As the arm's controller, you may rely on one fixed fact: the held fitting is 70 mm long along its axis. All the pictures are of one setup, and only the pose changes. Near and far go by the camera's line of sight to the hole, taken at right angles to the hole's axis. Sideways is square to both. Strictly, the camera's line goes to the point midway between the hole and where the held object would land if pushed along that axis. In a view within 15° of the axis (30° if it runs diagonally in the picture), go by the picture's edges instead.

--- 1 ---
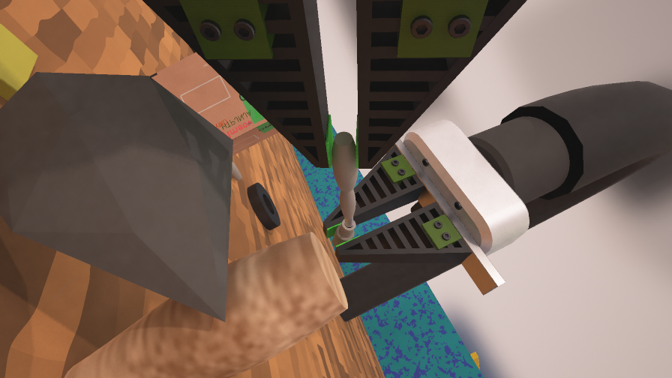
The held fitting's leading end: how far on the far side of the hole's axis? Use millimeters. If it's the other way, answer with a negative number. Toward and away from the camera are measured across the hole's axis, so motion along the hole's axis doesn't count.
-4

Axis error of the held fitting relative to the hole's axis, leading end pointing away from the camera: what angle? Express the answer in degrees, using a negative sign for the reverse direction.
7
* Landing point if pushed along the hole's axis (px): (346, 229)

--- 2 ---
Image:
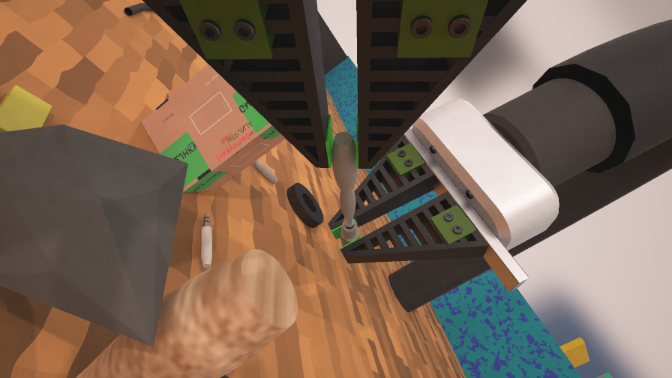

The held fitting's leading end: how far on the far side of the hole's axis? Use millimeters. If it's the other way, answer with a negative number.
0

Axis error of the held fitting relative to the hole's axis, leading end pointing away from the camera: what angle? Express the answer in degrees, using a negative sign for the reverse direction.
0
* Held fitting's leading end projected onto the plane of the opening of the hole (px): (349, 224)

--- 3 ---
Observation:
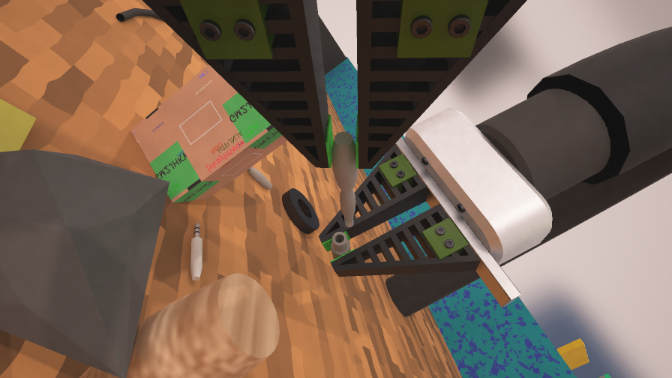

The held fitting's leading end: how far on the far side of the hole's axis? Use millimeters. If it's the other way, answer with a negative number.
7

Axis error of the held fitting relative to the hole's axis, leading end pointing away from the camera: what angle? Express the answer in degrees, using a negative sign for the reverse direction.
0
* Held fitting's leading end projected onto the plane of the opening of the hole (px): (349, 225)

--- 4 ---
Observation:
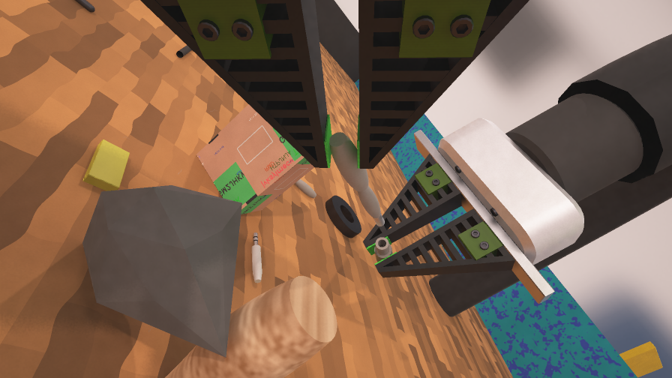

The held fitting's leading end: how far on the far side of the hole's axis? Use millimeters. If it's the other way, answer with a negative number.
0

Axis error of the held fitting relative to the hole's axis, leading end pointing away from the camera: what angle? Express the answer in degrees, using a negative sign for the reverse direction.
-1
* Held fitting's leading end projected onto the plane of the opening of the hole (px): (384, 243)

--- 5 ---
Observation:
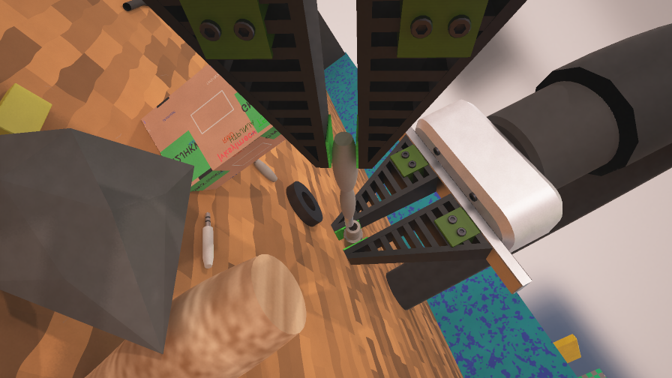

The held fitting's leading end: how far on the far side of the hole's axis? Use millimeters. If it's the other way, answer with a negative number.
1

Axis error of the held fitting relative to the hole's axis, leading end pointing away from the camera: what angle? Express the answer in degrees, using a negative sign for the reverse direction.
-1
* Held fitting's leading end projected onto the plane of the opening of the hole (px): (349, 225)

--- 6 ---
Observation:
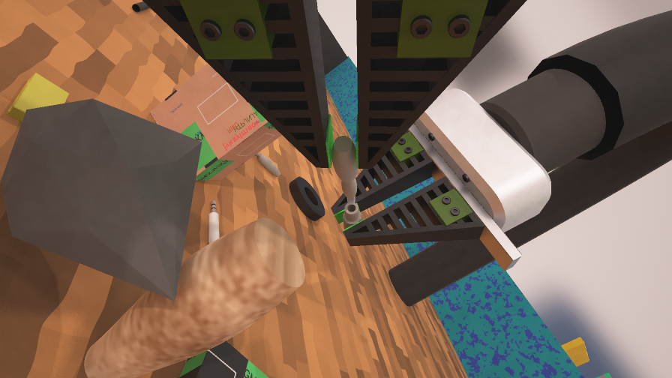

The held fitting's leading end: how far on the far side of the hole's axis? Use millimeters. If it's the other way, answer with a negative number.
2

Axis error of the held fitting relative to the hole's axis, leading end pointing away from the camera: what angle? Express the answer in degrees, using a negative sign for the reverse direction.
13
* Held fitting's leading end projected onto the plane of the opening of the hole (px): (351, 205)

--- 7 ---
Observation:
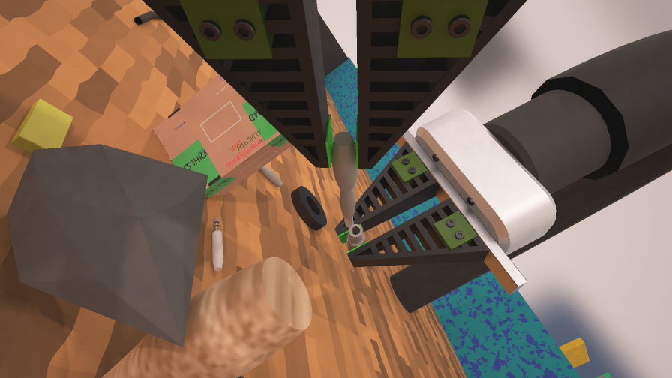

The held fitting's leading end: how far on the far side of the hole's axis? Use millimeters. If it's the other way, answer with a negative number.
-1

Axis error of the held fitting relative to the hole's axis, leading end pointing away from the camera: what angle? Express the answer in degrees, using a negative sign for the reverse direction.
0
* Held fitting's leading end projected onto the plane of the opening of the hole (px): (349, 232)

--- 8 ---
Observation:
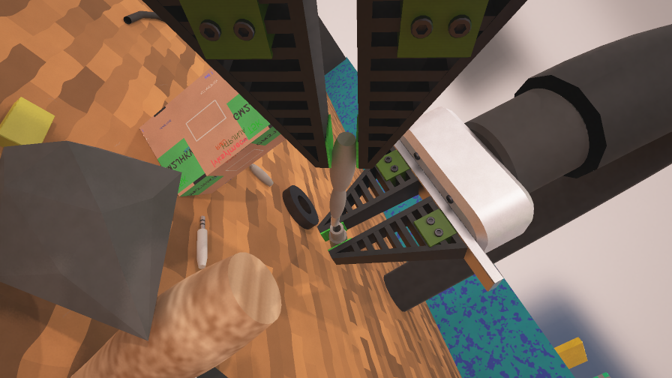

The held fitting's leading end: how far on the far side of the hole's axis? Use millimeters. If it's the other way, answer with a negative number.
-2

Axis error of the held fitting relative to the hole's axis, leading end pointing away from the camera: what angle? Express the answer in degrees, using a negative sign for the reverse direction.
1
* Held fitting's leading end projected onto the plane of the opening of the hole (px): (336, 232)
